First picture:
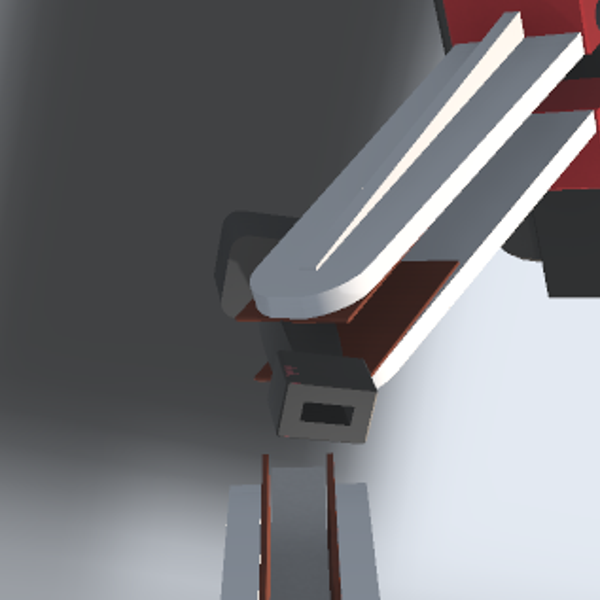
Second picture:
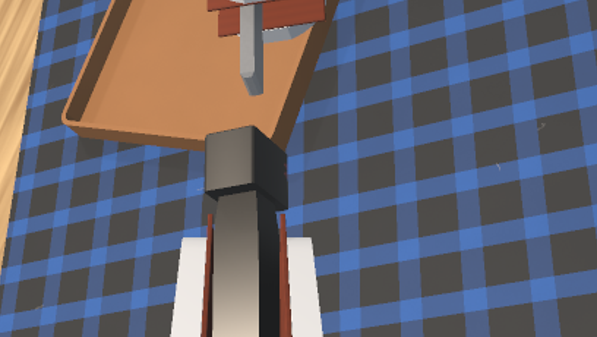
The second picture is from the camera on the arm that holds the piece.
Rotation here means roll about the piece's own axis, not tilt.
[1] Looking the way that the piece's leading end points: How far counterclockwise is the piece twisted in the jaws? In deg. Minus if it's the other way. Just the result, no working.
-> +26

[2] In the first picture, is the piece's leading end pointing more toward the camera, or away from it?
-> Toward

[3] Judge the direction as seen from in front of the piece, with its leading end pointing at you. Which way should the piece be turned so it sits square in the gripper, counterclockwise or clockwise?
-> Counterclockwise
